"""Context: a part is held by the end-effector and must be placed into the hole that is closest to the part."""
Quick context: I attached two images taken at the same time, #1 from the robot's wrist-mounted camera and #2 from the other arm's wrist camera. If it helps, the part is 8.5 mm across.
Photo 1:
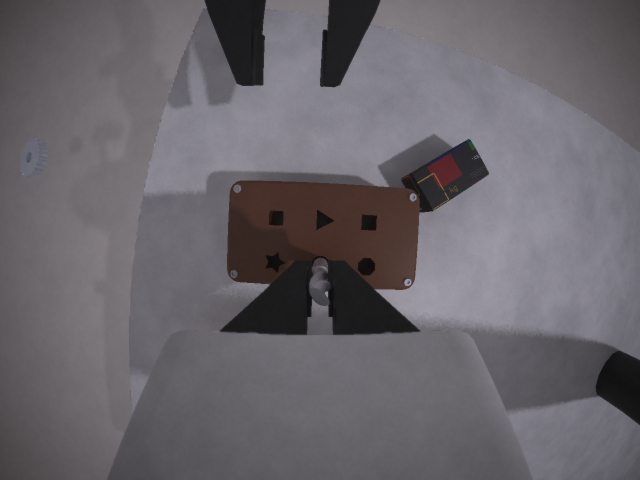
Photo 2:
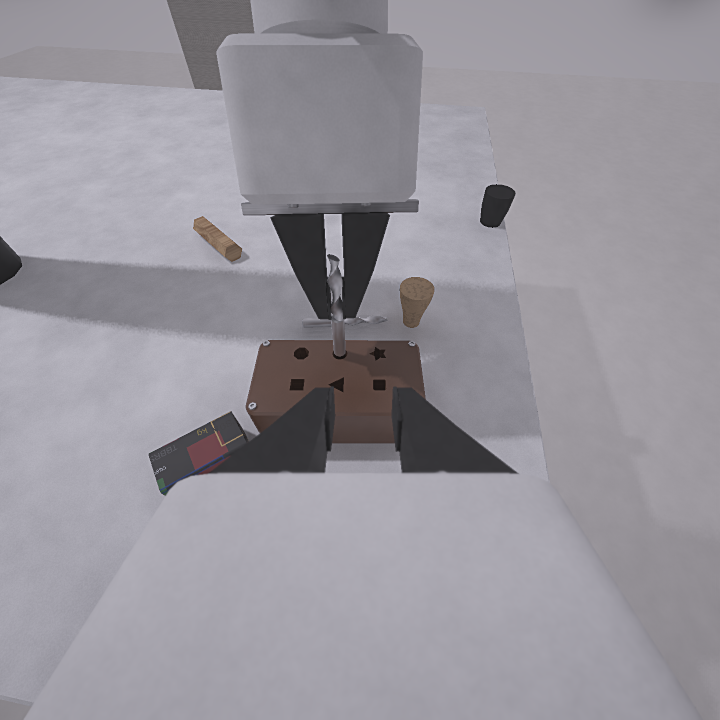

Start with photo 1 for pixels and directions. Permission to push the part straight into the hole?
Yes. It's lined up and straight, so slide it straight in.
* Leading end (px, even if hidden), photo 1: [320, 264]
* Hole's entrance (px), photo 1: [320, 264]
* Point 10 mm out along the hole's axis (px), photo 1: [320, 267]
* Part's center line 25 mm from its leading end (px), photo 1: [320, 271]
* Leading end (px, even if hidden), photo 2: [339, 352]
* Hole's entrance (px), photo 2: [339, 353]
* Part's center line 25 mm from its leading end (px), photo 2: [338, 328]
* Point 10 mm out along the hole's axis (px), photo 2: [339, 344]
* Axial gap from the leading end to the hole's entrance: 1.7 mm
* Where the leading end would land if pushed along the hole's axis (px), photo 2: [339, 353]
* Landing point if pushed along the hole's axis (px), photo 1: [320, 264]
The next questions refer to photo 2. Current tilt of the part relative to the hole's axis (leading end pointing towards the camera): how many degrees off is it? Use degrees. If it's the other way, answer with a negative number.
0.0
